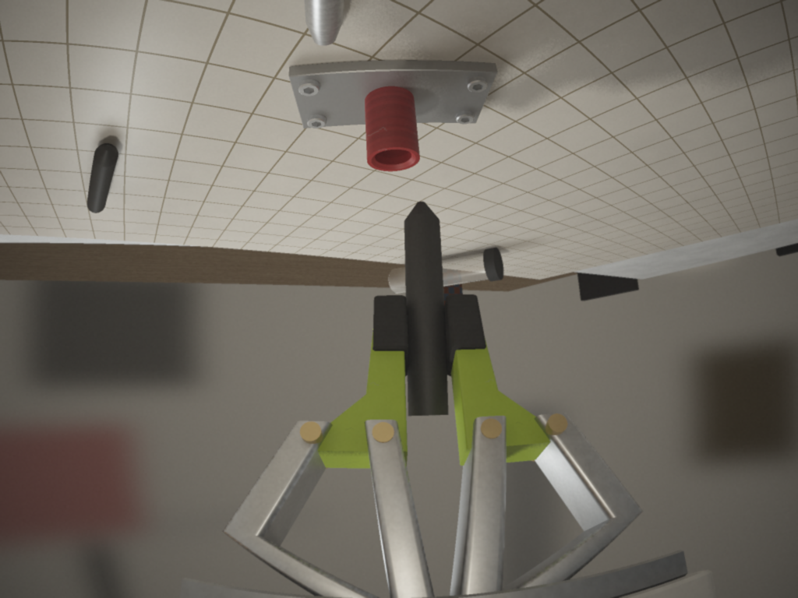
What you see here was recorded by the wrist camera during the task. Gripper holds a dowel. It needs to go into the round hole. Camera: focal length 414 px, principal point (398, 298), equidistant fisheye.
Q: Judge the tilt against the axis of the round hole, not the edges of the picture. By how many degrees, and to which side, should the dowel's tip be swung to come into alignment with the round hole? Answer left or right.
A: 2 degrees, left

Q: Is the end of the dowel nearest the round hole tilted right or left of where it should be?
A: right

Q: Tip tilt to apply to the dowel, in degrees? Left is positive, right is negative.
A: +2°

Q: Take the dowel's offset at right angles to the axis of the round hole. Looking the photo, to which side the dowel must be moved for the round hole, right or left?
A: Left

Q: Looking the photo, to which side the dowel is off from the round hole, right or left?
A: Right

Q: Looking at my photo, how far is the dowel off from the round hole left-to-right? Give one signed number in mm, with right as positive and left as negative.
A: +7.3 mm

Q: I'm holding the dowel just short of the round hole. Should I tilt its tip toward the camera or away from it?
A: Toward the camera.

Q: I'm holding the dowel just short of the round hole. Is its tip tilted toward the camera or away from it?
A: Away from the camera.

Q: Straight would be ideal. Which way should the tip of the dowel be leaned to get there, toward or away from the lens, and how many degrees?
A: Toward the lens, 8°

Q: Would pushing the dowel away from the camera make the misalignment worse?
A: Yes

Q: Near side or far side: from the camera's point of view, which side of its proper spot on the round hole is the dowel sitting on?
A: Far side

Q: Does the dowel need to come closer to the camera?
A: Yes.
